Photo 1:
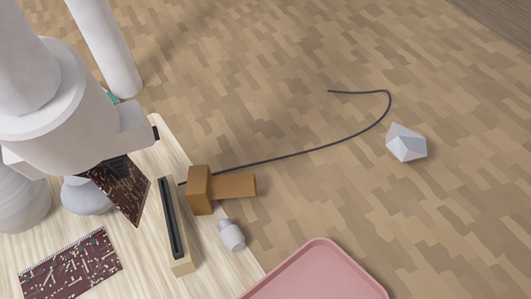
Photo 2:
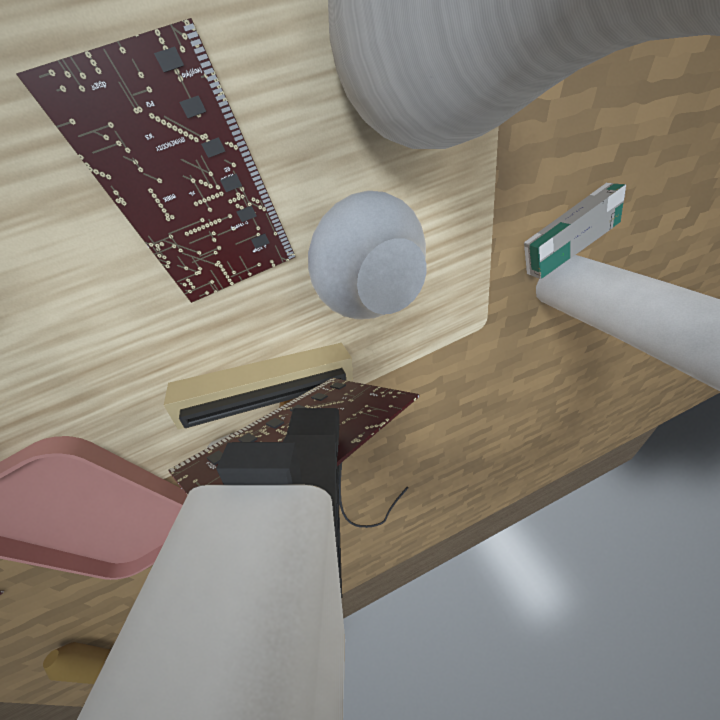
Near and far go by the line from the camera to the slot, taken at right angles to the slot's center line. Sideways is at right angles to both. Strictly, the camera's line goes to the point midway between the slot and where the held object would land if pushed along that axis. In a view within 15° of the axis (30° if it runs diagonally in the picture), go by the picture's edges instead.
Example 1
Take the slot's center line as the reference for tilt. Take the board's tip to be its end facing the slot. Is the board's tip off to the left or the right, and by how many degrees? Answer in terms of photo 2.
The left, 26°
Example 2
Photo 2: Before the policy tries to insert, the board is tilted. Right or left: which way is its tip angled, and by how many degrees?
Left, 26 degrees
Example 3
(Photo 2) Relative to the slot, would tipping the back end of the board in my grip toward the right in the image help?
No
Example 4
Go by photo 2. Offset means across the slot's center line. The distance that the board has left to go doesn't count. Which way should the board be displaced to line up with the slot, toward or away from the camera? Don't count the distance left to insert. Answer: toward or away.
away
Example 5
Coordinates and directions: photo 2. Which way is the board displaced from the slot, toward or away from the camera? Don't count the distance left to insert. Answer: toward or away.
toward
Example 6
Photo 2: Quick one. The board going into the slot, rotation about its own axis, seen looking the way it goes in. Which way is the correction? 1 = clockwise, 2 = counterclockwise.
2
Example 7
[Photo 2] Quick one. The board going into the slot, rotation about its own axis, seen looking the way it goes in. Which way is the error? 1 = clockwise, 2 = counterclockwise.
1
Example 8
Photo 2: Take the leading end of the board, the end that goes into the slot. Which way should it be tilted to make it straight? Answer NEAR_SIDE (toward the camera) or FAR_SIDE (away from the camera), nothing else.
NEAR_SIDE
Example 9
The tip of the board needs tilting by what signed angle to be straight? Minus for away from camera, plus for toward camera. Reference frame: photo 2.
+23°
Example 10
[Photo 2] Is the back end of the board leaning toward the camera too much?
Yes
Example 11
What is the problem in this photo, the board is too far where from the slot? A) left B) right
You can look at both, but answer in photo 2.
A
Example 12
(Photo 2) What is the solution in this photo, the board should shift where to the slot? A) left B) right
B
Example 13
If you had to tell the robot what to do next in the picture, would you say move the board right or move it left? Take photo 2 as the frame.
I'd say move it right.
